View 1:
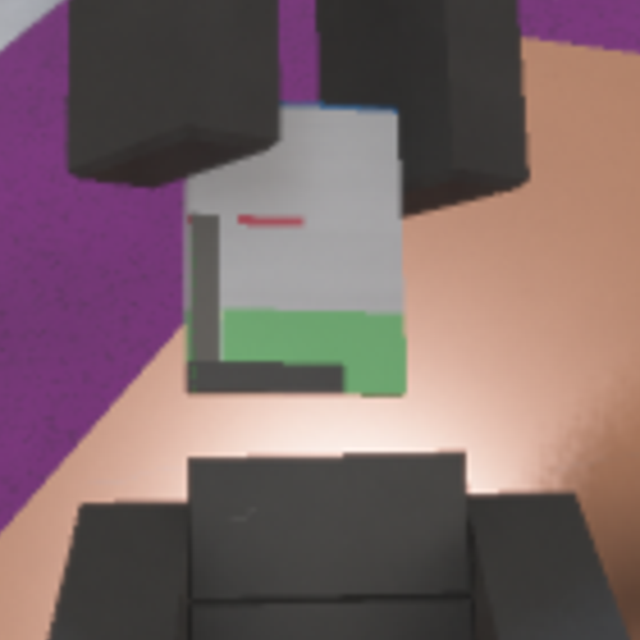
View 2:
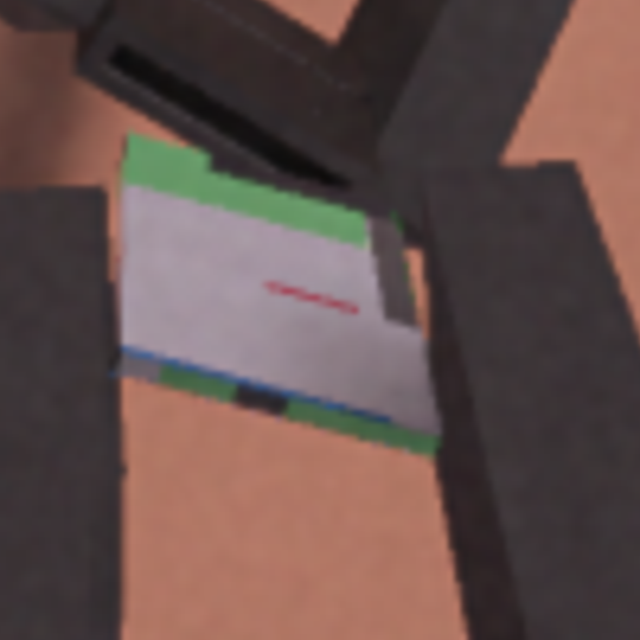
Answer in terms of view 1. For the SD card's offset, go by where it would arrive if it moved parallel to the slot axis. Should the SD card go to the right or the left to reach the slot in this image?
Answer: The right
